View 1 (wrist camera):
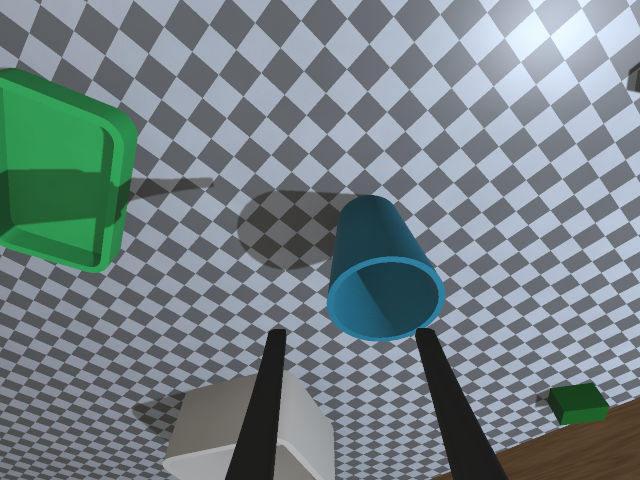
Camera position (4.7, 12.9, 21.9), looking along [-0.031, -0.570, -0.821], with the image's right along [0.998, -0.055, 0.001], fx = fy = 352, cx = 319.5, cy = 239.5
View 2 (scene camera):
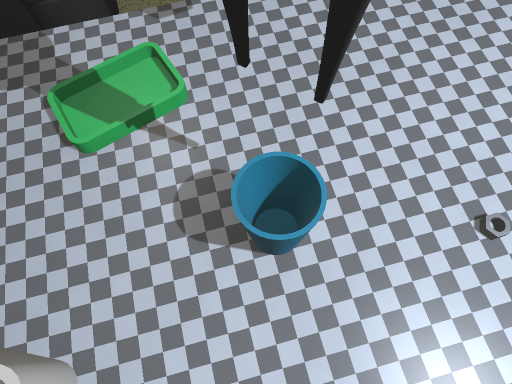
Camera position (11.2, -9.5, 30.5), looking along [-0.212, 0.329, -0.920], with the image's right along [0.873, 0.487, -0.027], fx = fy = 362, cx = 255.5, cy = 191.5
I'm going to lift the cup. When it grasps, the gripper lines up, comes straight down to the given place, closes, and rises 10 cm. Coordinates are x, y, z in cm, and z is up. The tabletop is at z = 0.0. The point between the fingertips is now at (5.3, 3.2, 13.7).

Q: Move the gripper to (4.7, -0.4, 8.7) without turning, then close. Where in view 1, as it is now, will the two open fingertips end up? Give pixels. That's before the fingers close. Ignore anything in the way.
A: (291, 304) and (376, 303)

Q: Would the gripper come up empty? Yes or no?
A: Yes
